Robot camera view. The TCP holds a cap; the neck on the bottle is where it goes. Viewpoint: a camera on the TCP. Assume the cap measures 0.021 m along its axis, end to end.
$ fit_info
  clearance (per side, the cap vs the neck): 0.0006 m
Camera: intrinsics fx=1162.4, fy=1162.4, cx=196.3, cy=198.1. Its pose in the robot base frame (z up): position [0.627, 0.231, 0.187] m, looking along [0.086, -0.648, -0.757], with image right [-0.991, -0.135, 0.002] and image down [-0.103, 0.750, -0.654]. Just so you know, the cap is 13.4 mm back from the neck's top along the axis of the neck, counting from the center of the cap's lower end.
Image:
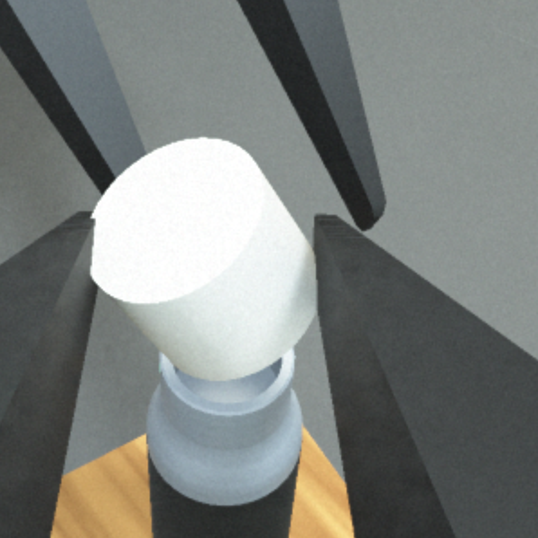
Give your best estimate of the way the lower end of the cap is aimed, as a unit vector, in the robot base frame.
[-0.42, -0.08, -0.90]

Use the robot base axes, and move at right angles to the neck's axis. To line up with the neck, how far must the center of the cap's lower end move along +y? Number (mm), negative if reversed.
0.6

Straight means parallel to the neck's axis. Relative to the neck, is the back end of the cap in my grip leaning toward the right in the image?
No

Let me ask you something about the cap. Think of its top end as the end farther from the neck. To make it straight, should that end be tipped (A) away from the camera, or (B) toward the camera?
A

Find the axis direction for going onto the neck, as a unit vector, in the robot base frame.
[0.00, 0.00, -1.00]

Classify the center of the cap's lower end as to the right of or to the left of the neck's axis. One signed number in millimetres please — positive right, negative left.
1.1

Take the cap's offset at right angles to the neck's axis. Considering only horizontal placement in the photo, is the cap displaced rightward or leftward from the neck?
It's displaced rightward.

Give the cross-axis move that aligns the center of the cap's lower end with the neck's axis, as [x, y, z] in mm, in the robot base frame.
[1.1, 0.6, 0.0]
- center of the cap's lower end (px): (237, 300)
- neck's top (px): (227, 355)
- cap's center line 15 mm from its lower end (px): (191, 242)
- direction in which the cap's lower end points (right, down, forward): [0.43, 0.57, 0.70]
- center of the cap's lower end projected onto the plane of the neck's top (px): (234, 352)
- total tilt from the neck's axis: 25.6 deg
